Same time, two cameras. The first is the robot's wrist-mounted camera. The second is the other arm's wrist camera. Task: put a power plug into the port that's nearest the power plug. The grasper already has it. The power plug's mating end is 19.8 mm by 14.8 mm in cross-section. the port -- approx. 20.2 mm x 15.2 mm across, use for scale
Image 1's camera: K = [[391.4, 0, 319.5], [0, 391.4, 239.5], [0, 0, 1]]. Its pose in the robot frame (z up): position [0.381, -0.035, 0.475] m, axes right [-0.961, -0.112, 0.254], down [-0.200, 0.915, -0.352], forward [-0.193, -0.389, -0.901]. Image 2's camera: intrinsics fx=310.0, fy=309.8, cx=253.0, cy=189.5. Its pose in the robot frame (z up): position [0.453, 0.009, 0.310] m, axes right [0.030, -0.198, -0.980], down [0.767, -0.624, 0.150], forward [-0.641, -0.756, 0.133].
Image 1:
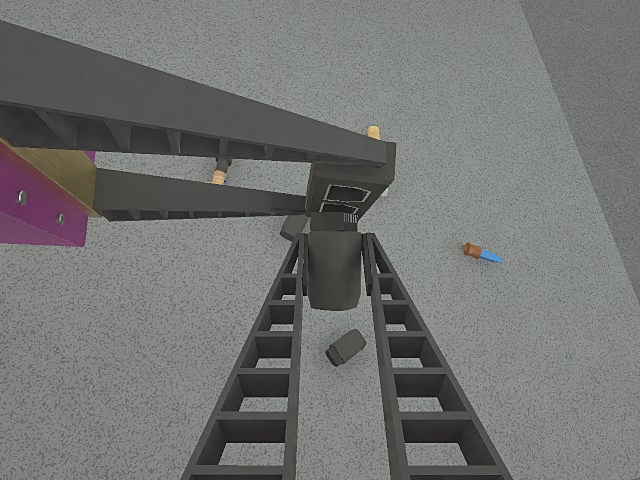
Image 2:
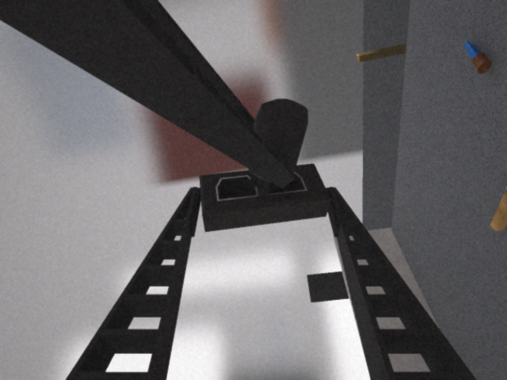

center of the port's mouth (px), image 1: [338, 210]
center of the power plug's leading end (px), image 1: [336, 213]
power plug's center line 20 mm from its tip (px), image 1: [335, 258]
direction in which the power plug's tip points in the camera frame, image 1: [0.02, -1.00, 0.02]
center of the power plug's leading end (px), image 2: [268, 180]
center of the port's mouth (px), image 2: [283, 182]
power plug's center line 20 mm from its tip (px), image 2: [275, 149]
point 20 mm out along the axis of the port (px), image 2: [286, 153]
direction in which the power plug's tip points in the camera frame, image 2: [-0.14, 0.76, 0.63]
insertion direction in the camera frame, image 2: [-0.01, 0.70, 0.71]
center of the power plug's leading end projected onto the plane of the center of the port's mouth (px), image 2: [268, 186]
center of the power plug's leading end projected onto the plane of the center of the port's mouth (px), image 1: [336, 205]
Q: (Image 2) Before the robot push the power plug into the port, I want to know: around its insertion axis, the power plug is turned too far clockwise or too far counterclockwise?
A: Too far counterclockwise
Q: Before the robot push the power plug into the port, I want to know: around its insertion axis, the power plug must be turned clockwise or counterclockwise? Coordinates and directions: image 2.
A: Clockwise
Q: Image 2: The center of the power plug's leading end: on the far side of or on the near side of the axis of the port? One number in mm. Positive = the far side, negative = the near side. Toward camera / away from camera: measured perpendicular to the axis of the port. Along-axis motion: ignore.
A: -4.2
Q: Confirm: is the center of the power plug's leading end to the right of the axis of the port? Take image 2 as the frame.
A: no
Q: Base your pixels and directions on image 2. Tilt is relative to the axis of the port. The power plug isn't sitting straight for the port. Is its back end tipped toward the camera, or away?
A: Away
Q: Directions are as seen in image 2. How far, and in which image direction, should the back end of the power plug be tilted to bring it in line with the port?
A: 7° to the left
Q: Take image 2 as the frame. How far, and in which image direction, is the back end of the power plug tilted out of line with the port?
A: 7° to the right
